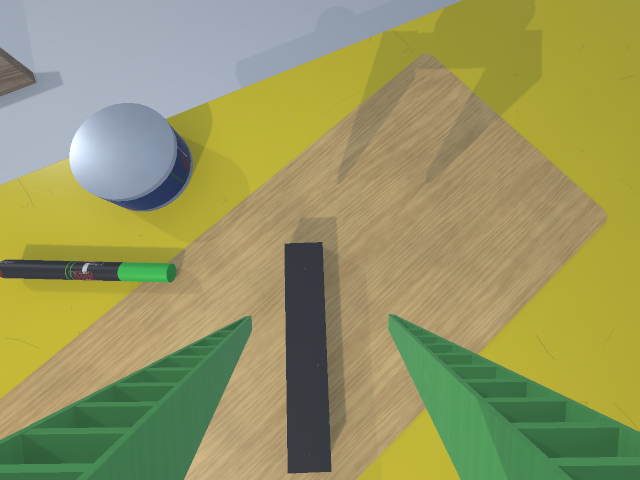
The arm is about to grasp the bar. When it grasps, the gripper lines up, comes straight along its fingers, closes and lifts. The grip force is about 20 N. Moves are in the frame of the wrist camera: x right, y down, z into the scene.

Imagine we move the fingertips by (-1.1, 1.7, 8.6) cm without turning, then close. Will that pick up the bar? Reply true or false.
true

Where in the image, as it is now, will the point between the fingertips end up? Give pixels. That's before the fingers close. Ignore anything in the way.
(306, 312)

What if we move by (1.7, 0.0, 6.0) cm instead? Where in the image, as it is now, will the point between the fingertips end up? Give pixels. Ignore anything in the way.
(343, 298)

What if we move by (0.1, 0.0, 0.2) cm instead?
(321, 321)
